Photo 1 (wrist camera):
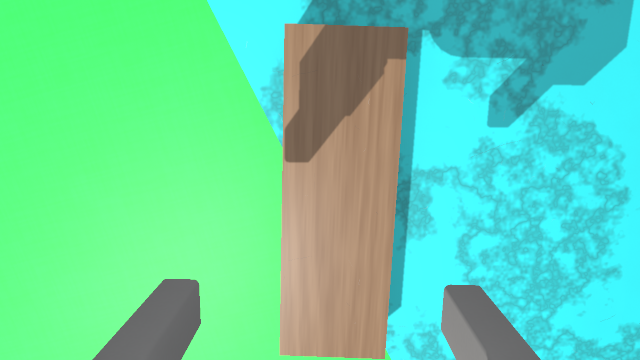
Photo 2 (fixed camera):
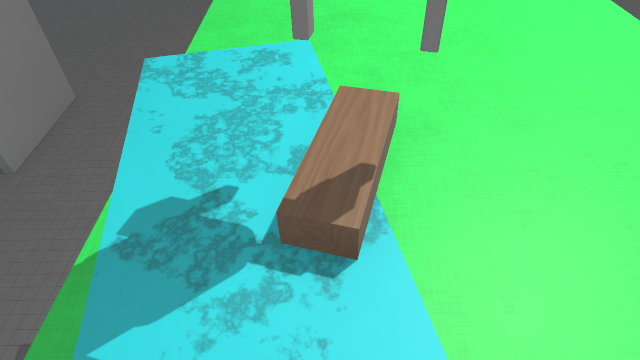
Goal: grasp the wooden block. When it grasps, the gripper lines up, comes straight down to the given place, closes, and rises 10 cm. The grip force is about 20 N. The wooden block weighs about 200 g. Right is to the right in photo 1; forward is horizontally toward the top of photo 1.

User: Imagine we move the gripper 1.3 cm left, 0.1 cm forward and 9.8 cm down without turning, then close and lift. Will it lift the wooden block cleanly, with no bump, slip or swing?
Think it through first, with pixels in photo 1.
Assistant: Open fingertips: (228, 215) and (367, 217)
Their height above the table: 1.8 cm
Way in: a finger hits the wooden block at (373, 241).
Answer: No.

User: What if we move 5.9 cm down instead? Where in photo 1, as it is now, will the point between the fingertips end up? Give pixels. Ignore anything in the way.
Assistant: (322, 242)

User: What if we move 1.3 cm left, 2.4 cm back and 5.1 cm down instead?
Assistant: (293, 297)

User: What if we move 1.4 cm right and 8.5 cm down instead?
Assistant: (349, 225)

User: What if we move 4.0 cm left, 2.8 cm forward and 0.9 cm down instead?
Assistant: (197, 212)

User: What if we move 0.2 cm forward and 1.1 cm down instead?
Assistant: (321, 284)

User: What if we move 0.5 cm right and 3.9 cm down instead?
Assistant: (333, 259)

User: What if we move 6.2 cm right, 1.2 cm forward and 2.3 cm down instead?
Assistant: (492, 245)

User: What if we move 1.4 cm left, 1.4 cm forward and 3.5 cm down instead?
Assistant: (286, 229)
